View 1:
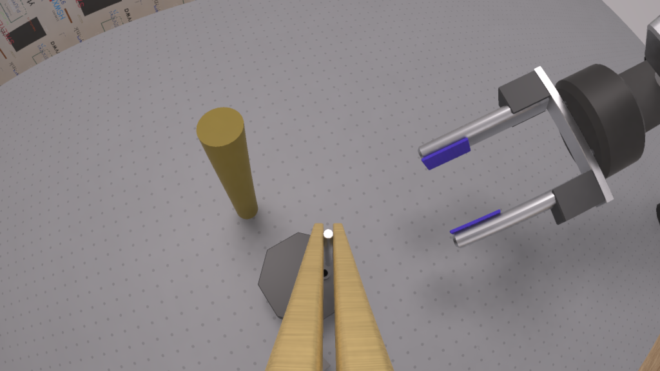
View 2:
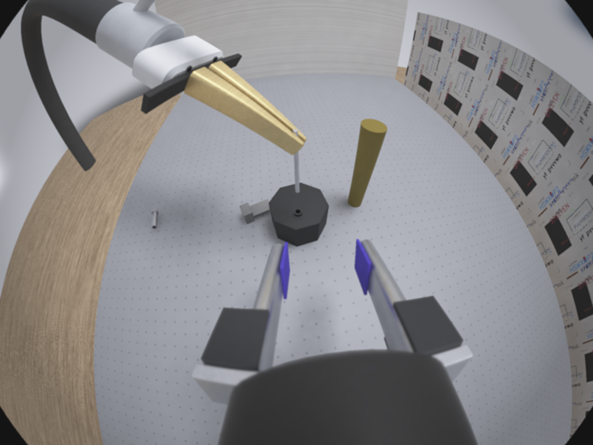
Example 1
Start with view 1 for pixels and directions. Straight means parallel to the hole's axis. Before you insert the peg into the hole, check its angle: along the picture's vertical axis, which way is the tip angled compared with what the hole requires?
Up
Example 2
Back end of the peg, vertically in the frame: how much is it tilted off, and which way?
2°, down
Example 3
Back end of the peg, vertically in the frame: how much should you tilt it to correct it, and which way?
2°, up
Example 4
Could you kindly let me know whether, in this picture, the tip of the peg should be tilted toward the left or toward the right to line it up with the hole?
The tip should be tilted toward the left.
